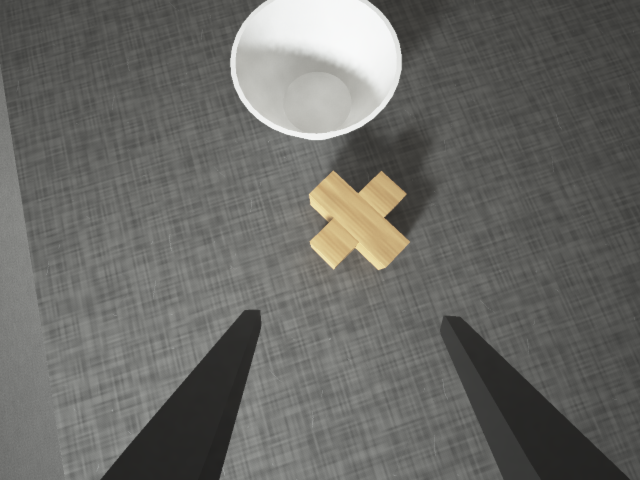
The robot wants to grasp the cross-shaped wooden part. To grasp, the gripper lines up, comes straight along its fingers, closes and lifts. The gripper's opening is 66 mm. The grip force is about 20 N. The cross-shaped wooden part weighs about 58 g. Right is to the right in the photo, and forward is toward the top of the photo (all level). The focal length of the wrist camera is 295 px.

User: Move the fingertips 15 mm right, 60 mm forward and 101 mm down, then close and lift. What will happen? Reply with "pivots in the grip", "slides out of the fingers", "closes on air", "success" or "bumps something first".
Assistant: slides out of the fingers

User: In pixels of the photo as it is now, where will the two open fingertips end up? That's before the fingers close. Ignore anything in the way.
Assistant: [313, 219] and [403, 222]
